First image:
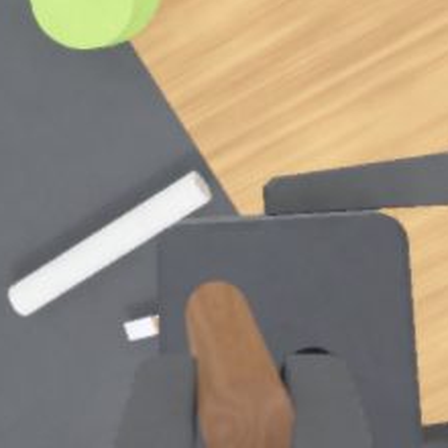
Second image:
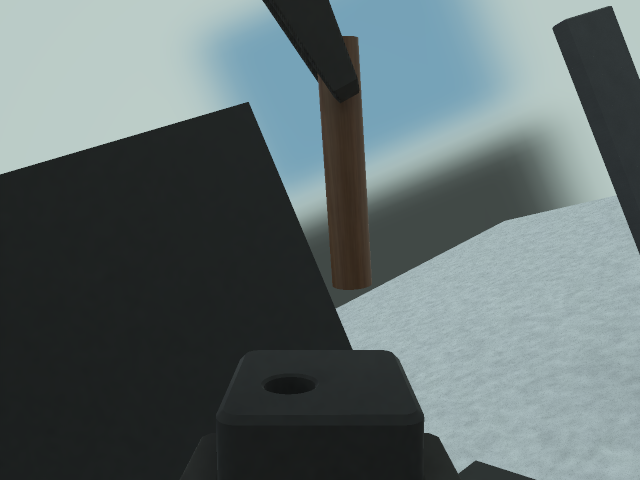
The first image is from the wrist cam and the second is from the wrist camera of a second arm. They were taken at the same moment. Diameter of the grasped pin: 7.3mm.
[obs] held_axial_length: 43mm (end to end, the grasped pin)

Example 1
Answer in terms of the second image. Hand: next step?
Tilt the grasped pin's back end 4° right and 4° away from the camera, pivoting on its tip. Move the grasped pin 10.9 mm left and 11.4 mm towards the camera. Then push it straight in.

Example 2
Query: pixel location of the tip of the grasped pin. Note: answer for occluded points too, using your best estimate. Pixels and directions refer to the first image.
(217, 313)

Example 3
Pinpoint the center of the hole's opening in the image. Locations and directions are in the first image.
(312, 383)

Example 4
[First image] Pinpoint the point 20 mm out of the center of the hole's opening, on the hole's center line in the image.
(324, 419)

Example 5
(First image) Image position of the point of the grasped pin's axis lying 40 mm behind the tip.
(245, 414)

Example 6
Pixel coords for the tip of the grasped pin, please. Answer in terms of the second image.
(352, 284)

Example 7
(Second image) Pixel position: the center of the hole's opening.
(289, 383)

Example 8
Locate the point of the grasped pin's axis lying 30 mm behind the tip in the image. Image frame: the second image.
(341, 117)

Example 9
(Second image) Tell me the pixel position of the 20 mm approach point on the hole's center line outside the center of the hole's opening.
(288, 264)

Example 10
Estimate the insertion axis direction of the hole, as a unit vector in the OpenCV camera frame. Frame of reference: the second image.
[0.01, 0.99, 0.12]

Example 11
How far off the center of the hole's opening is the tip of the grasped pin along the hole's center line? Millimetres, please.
14.5 mm

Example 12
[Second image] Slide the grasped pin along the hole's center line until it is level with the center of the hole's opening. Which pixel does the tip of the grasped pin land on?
(352, 361)

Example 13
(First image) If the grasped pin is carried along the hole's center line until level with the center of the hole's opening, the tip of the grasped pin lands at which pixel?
(219, 298)

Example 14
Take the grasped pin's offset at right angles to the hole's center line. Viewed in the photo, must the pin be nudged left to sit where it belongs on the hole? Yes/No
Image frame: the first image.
No

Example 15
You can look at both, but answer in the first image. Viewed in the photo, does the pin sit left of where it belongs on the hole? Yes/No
Yes
